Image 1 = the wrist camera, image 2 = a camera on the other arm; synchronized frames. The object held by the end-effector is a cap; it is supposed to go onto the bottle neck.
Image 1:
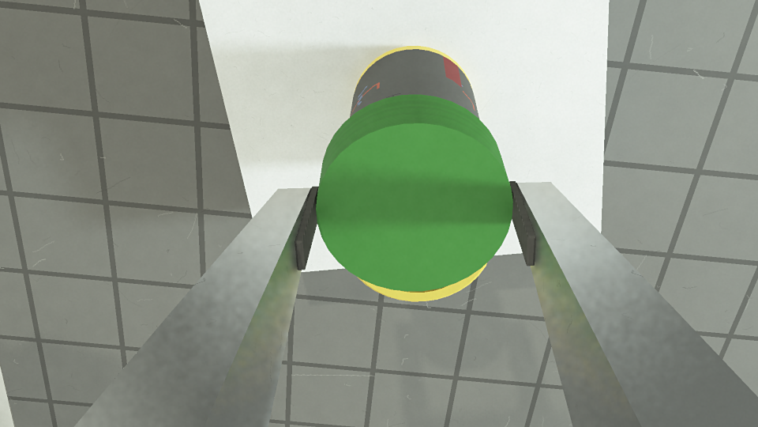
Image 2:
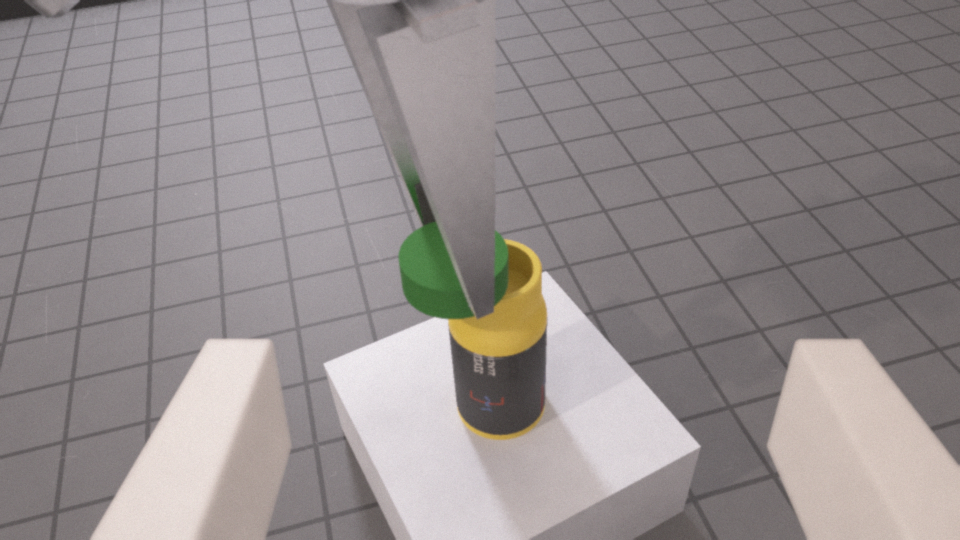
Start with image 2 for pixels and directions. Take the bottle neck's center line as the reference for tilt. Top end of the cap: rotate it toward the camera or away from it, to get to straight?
Toward

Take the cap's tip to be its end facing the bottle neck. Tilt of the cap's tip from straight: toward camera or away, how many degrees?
Toward, 2°

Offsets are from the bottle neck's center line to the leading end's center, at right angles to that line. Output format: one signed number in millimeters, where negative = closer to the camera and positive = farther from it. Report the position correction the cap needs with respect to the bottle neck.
7

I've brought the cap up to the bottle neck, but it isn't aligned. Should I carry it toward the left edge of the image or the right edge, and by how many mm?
The right edge, 16 mm
